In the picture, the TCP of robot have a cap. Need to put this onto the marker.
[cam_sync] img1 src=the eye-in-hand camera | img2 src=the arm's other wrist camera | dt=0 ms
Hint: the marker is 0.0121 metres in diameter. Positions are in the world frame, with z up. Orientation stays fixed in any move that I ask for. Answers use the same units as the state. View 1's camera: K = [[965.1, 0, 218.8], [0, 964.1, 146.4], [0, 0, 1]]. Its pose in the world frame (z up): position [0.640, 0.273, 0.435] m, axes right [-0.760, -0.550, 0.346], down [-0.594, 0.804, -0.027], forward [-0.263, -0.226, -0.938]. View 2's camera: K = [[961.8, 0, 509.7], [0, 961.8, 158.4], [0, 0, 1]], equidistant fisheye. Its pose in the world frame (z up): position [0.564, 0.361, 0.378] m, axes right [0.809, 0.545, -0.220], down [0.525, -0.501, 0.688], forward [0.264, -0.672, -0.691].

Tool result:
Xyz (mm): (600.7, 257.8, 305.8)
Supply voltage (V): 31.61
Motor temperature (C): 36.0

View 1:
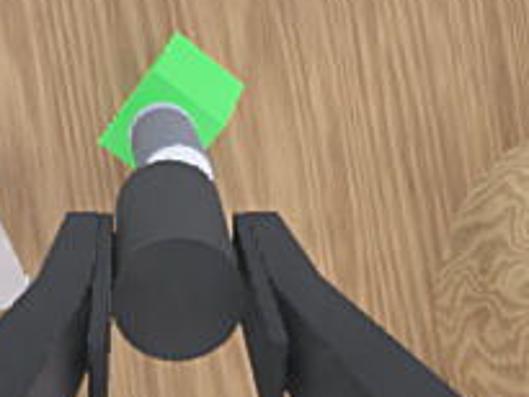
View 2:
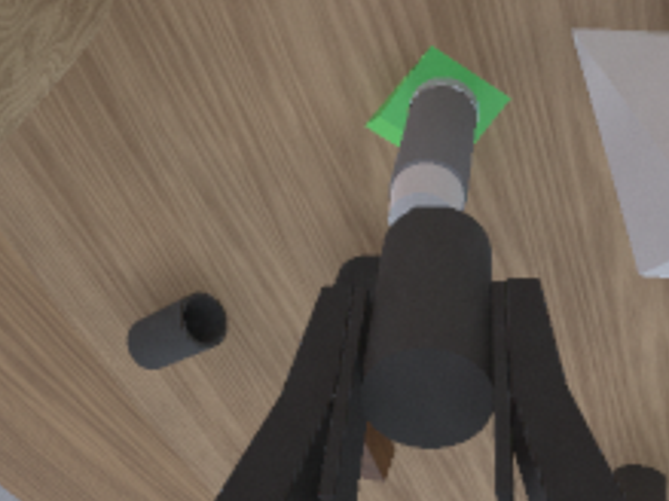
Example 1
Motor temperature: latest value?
36.0 C
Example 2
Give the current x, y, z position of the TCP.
(600.7, 257.8, 305.8)
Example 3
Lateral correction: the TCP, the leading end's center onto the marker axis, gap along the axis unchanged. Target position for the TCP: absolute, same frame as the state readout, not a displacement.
(598.3, 256.1, 306.4)
